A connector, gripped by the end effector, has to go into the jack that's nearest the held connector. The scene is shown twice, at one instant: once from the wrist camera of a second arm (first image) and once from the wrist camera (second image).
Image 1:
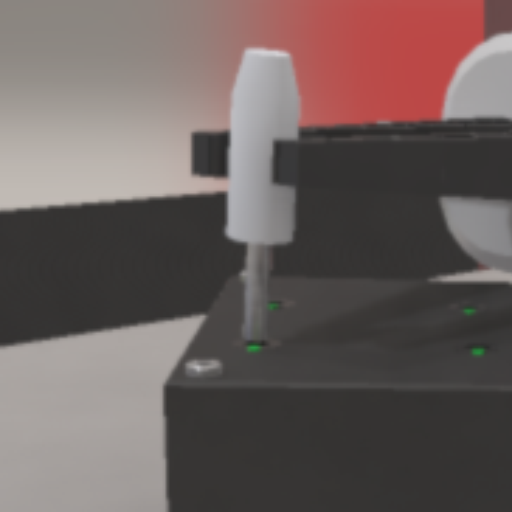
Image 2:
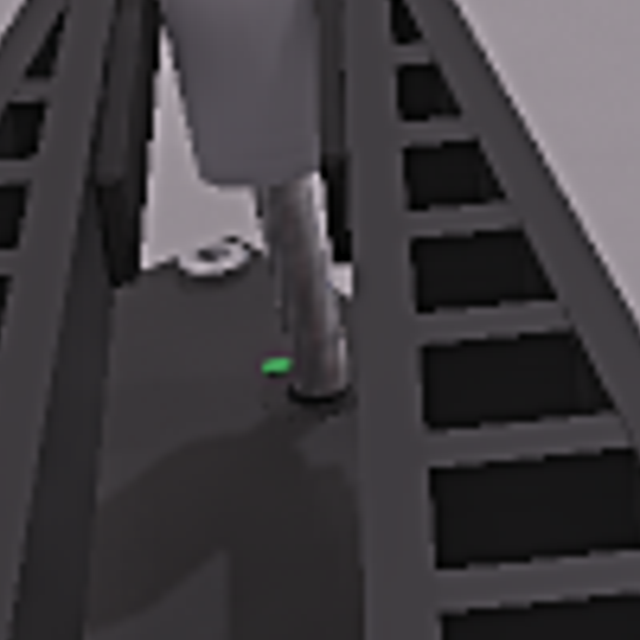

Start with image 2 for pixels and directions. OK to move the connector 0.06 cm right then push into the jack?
Not yet. That move goes the wrong way. Swing the connector's top 5.2 deg right, pivoting on its tip. Shift the connector 0.06 cm left. Then slide it straight in.
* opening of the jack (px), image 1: (256, 343)
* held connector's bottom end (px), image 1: (255, 341)
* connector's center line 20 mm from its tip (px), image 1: (260, 224)
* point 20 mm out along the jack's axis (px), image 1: (254, 225)
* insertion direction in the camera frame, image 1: [-0.04, 0.96, 0.27]
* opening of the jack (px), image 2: (316, 391)
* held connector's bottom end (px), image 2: (325, 390)
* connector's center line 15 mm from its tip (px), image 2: (283, 196)
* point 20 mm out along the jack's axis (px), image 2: (286, 130)
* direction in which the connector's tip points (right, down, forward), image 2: [0.21, 0.96, 0.17]
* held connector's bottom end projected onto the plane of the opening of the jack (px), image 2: (325, 393)
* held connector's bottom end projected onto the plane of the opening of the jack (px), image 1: (255, 342)
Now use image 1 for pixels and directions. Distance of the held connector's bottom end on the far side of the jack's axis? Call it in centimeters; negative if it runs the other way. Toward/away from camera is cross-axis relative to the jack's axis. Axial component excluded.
+0.07
